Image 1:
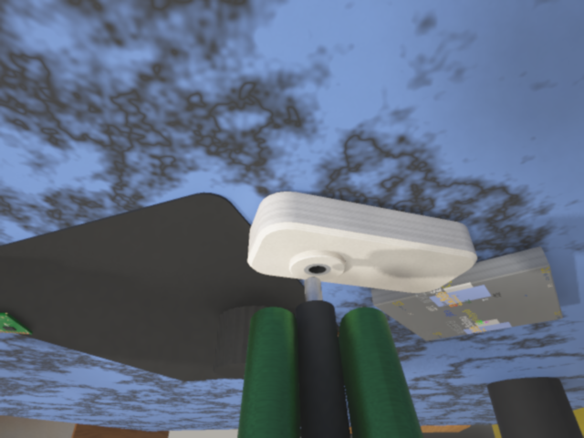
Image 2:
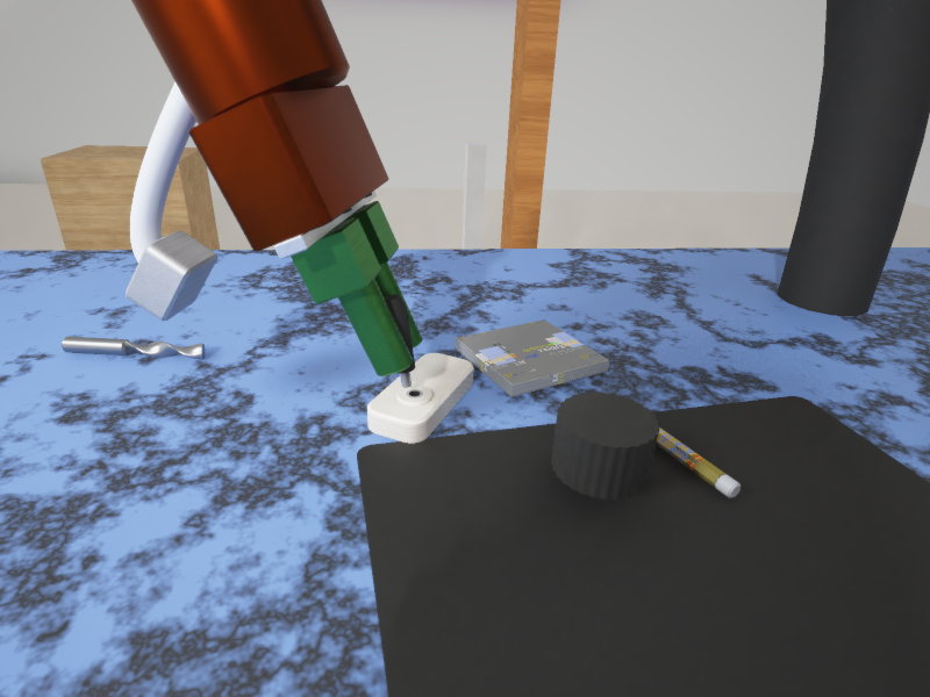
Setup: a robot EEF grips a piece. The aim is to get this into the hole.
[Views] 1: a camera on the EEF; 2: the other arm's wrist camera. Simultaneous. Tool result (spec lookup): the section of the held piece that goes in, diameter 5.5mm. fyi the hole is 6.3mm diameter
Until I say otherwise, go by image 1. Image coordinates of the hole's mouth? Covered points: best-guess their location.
(317, 269)
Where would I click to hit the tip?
(312, 279)
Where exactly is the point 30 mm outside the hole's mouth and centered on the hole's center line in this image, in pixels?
(322, 359)
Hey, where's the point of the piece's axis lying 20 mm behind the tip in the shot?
(317, 337)
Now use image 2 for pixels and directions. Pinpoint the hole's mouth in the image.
(414, 393)
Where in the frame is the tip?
(406, 386)
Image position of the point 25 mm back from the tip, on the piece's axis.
(400, 345)
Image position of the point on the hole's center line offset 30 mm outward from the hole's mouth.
(414, 345)
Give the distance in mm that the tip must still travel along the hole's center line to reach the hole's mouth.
5.6 mm
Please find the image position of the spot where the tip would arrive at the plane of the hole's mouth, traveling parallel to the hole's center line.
(407, 395)
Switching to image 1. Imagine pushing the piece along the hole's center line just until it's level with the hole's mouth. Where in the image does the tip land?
(311, 264)
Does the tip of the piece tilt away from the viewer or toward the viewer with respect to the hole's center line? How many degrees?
Away, 8 degrees
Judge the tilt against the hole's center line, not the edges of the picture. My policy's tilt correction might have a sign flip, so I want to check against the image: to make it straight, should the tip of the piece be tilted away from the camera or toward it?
The tip should be tilted toward the camera.
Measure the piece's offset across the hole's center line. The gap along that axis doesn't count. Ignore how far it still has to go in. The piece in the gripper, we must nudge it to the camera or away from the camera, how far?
Away from the camera, 4.0 mm.
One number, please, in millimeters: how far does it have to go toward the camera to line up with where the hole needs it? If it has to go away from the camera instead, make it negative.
-4.0 mm
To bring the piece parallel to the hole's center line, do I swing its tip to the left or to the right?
Right
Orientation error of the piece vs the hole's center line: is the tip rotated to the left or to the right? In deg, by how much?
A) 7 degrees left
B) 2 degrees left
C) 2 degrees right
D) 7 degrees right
B
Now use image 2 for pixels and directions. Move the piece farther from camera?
Yes
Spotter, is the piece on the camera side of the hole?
Yes
